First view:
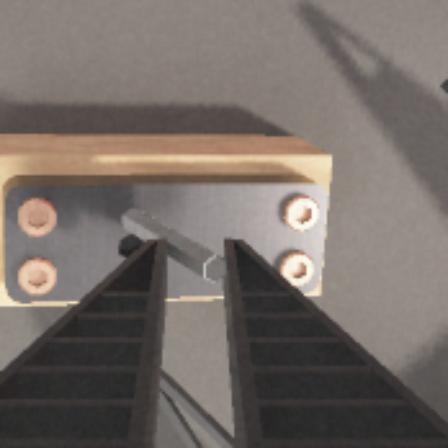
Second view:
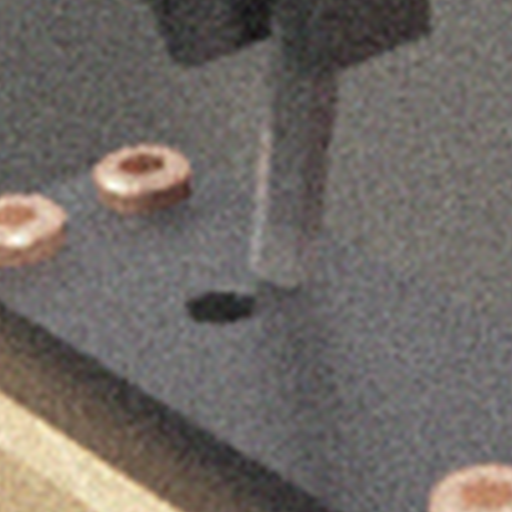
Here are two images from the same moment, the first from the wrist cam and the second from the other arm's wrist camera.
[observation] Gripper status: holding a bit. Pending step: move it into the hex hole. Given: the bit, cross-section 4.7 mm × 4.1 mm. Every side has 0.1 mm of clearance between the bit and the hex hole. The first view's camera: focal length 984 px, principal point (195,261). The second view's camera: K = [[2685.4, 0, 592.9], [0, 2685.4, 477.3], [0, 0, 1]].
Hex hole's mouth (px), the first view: (132,247)
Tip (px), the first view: (132,219)
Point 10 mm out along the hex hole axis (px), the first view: (142,263)
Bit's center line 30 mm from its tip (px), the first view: (213,267)
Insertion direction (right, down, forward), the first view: [-0.24, -0.30, 0.92]
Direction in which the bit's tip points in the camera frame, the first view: [-0.47, -0.28, 0.84]
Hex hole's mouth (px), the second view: (222,305)
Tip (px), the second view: (283,268)
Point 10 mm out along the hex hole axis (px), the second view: (209,170)
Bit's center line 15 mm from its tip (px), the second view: (302,88)
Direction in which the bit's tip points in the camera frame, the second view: [-0.16, 0.71, 0.68]
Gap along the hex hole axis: 0.6 mm
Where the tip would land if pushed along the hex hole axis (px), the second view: (283,276)
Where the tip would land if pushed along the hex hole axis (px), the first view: (132,218)
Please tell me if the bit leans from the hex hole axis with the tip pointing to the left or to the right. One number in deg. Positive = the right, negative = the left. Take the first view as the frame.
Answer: -14
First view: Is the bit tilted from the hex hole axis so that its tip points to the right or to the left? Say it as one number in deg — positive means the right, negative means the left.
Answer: -14
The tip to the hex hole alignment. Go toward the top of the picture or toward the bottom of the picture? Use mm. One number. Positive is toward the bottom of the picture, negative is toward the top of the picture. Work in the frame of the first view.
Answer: +5.3
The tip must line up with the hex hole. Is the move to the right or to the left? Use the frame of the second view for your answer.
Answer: Left
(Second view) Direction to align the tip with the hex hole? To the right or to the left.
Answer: Left
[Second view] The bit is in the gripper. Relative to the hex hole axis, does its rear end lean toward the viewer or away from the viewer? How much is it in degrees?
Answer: Toward, 12°
